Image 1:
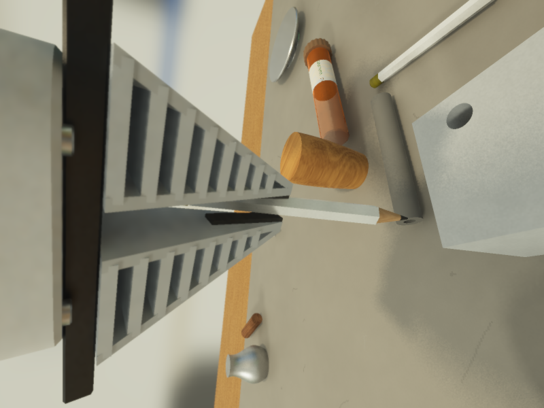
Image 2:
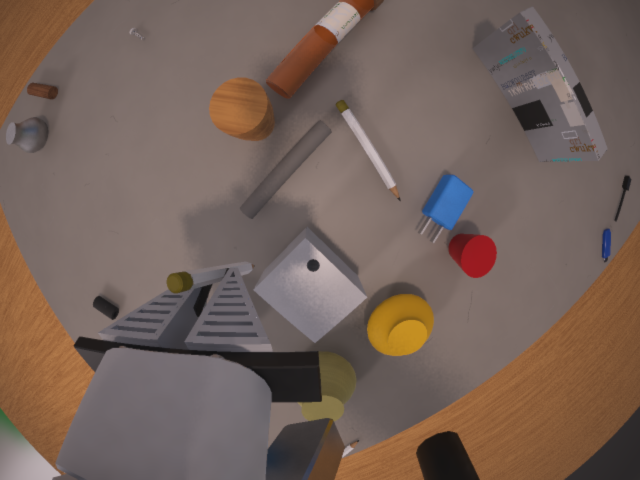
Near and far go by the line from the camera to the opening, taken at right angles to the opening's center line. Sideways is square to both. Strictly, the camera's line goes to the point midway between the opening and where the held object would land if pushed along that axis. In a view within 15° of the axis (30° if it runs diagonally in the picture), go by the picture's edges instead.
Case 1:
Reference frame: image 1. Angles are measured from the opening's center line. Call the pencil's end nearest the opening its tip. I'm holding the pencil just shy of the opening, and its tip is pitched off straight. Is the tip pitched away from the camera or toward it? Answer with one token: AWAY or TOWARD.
TOWARD

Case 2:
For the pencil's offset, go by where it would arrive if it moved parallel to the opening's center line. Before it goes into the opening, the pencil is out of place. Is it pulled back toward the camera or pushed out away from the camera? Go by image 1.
Pushed out

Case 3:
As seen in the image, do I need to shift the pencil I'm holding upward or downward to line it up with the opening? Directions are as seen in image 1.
upward

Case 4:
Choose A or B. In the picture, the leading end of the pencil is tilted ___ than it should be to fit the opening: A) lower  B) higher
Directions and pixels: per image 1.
B
